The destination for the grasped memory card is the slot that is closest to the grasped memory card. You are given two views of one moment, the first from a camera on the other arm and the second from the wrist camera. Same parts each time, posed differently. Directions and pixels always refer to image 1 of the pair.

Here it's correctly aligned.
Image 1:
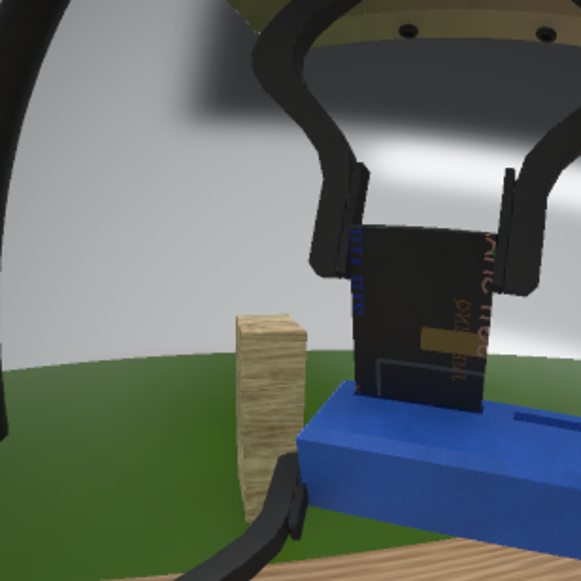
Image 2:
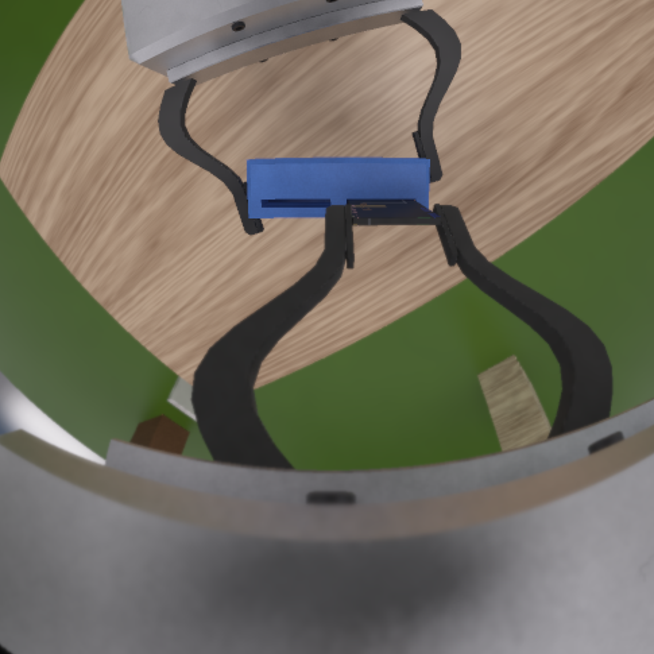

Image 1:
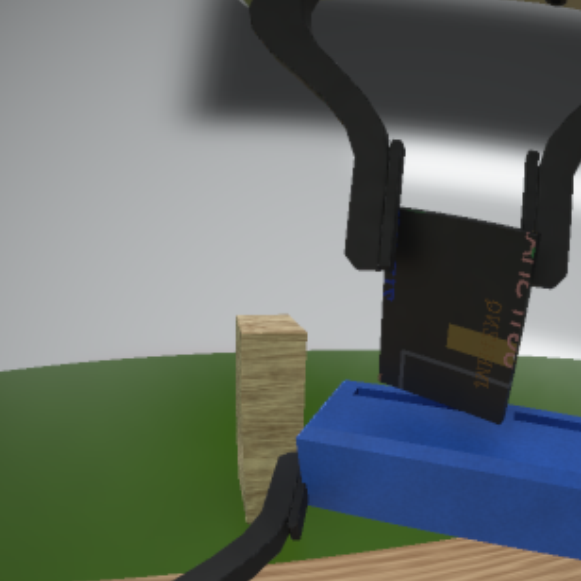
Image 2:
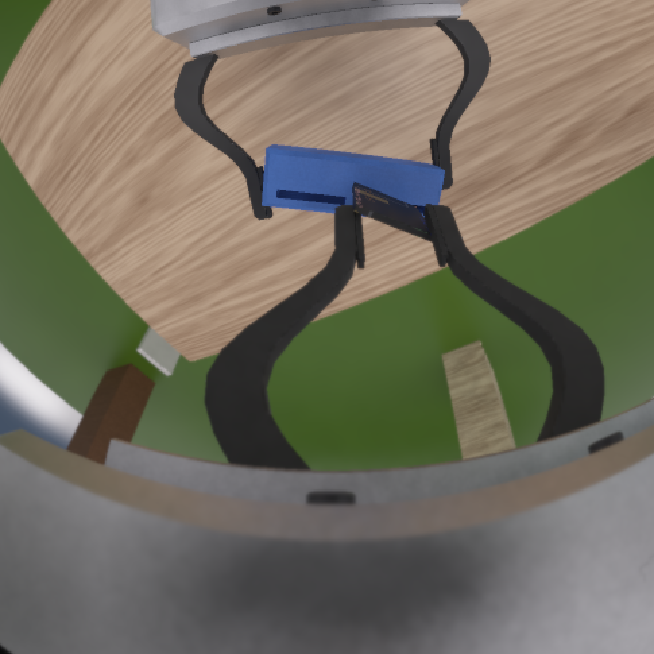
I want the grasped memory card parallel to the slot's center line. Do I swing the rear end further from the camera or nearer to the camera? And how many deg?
further, 1°
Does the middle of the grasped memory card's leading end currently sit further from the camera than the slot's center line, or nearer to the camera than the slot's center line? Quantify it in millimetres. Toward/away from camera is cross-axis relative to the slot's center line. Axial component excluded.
nearer, 4.9 mm
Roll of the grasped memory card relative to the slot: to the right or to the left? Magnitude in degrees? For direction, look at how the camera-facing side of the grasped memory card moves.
left, 14°
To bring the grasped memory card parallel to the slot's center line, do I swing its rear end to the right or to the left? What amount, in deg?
left, 4°

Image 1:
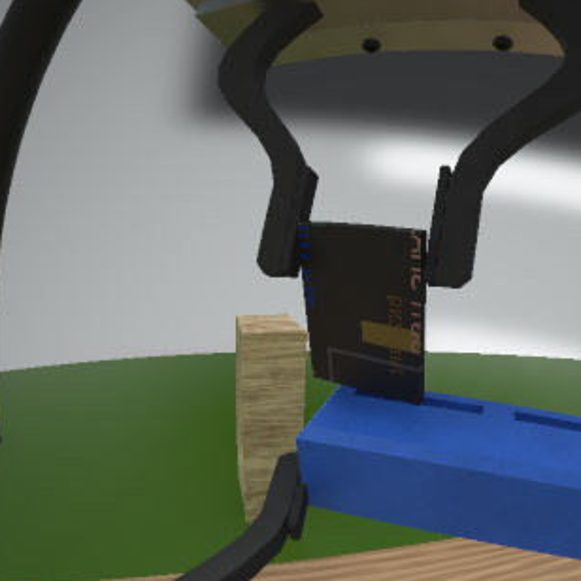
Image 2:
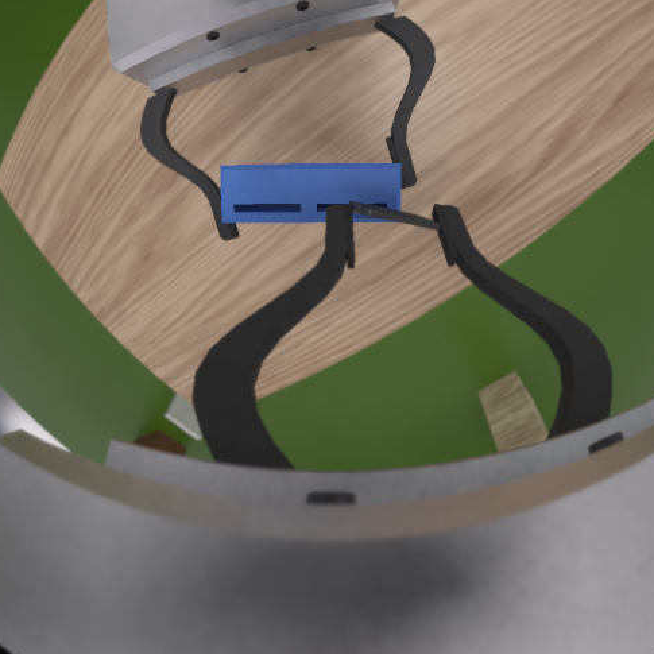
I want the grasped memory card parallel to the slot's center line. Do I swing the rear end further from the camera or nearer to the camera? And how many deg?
further, 3°
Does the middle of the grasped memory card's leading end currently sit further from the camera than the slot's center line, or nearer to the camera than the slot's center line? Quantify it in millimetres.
further, 4.0 mm
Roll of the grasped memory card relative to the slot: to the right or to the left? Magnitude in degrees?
left, 12°
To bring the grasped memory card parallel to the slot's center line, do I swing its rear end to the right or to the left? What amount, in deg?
right, 1°
